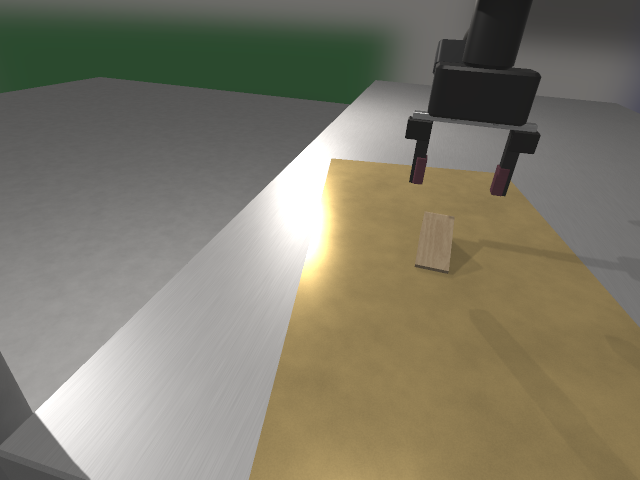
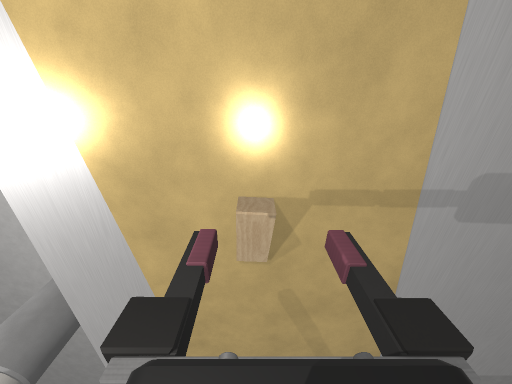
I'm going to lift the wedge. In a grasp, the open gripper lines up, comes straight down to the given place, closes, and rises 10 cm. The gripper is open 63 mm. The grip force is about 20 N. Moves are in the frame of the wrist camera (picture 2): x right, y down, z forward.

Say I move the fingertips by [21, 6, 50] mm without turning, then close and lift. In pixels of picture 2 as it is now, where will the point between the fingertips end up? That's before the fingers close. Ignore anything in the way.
[291, 231]

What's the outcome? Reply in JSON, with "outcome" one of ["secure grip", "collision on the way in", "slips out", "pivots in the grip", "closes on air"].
{"outcome": "collision on the way in"}

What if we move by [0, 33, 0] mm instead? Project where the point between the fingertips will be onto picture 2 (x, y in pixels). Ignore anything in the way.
[271, 295]

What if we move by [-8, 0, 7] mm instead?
[257, 235]

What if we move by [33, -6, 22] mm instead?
[316, 221]

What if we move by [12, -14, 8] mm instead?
[290, 212]

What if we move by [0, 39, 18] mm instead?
[269, 289]

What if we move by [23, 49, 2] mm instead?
[310, 320]

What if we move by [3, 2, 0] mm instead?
[277, 242]
